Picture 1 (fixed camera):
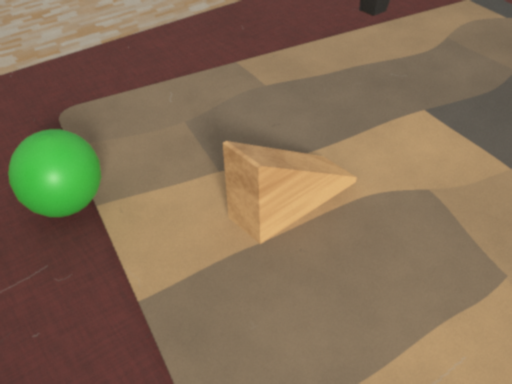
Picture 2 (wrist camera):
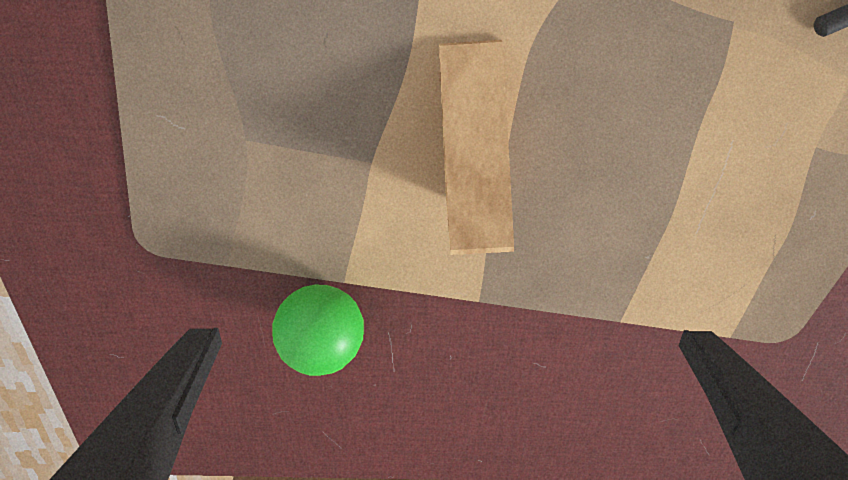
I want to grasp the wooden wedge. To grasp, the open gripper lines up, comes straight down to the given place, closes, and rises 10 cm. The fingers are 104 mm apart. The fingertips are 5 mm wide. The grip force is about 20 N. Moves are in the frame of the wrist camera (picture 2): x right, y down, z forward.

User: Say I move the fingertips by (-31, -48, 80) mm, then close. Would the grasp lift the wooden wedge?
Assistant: No.
